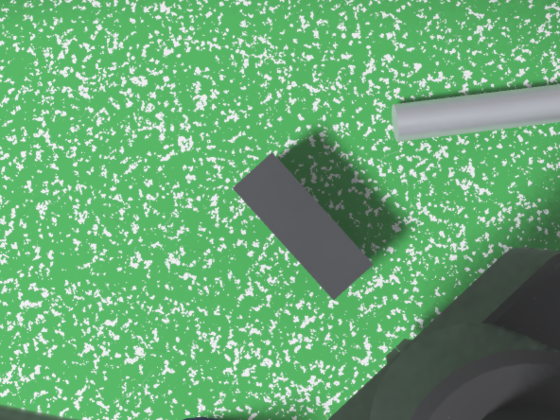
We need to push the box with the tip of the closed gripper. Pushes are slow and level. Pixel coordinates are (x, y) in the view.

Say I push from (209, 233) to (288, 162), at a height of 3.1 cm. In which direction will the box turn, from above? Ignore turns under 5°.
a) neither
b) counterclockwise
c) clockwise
c
